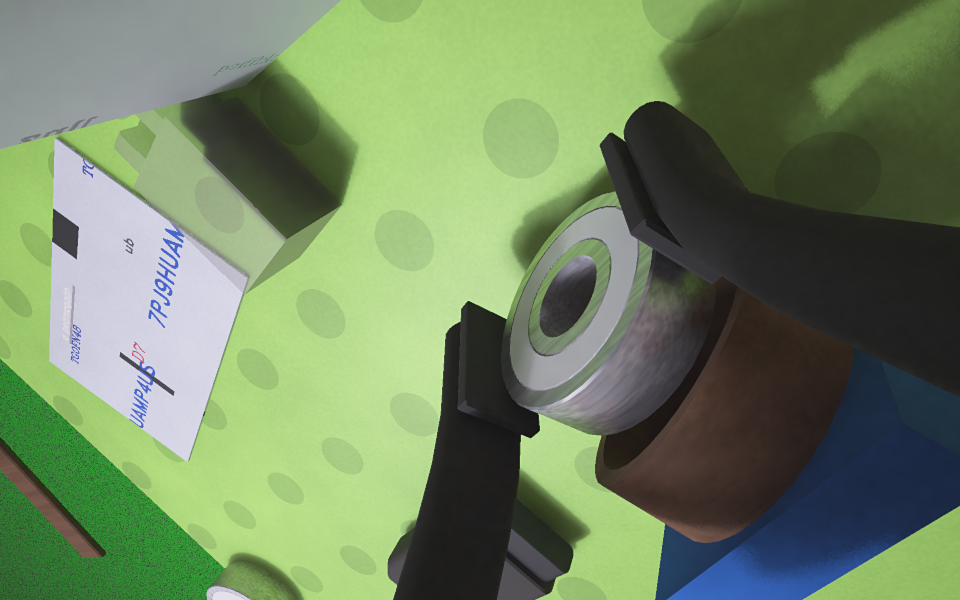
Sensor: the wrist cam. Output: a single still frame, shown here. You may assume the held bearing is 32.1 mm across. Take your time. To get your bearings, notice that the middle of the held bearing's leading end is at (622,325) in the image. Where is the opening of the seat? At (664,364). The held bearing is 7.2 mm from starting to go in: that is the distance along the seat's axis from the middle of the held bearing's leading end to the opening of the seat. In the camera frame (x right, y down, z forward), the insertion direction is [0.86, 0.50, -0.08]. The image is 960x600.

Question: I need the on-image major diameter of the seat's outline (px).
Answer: 240 px

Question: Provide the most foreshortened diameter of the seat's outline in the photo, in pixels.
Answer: 59 px

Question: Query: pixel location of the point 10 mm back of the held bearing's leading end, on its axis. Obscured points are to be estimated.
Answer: (567,296)

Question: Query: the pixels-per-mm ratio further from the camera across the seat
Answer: 1.8

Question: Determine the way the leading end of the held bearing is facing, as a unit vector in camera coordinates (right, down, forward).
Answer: [0.83, 0.41, 0.37]

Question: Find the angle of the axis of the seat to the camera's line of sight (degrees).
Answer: 76.6°

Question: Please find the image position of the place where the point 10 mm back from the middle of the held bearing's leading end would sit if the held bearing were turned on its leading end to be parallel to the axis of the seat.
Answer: (561,290)

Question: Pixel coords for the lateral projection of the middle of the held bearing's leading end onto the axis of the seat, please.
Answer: (618,337)

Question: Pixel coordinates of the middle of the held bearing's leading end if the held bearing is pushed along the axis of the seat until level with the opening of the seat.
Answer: (668,351)

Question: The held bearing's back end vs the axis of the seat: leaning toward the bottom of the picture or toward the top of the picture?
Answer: Down

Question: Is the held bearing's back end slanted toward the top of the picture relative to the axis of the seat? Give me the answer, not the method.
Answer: No

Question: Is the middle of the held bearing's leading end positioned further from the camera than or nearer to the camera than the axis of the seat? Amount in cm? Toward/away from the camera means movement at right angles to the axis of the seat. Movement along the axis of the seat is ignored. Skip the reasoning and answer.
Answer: Further, 0.2 cm

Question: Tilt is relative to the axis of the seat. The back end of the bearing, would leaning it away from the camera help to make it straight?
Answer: Yes
